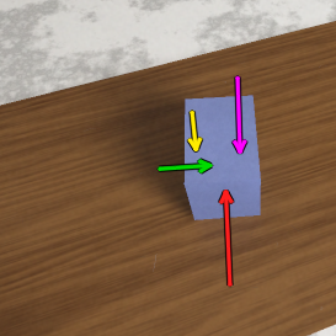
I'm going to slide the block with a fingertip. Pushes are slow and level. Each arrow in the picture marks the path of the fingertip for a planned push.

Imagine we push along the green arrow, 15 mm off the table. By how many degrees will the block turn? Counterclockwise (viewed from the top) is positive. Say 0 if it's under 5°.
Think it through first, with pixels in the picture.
The push goes from (159, 168) to (210, 165).
In the picture, it goes mostly right.
The center of mass is at (223, 158). Projected to the push's height, it's at (224, 164).
The push's line passes through the center of mass.
Pushing right, through the center of mass, slides it with almost no turn.
Answer: 0
